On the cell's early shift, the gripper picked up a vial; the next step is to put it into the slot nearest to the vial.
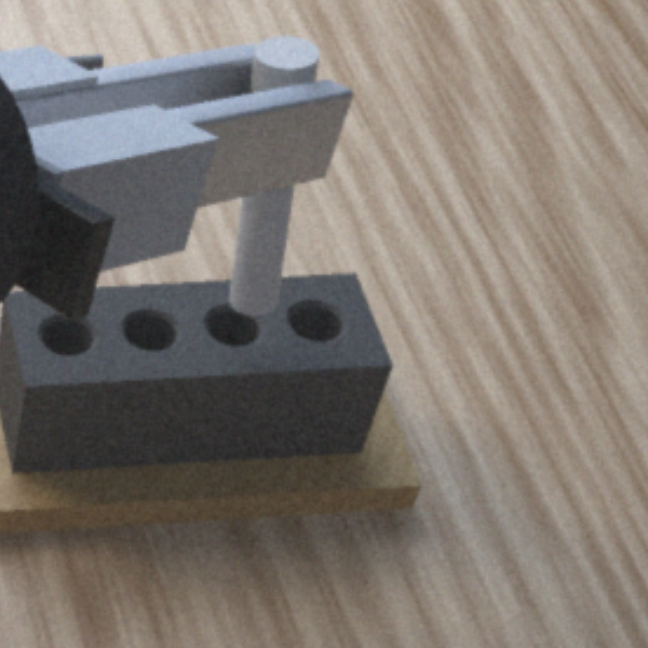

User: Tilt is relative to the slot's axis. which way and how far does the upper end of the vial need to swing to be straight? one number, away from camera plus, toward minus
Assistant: -4.4°
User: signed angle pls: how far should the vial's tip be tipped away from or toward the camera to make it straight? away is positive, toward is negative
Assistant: +4.4°
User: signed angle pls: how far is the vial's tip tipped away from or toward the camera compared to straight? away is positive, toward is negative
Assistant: -4.4°
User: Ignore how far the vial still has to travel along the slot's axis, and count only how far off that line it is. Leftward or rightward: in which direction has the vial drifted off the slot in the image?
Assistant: Rightward
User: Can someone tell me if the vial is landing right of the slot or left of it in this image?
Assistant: It's landing right of it.
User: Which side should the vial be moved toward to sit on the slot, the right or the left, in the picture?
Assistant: left
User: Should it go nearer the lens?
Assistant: No
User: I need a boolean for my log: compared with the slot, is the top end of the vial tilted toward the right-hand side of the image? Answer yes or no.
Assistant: no
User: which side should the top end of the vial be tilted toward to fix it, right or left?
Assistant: right
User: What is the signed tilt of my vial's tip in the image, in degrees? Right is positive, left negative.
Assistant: 5.8°
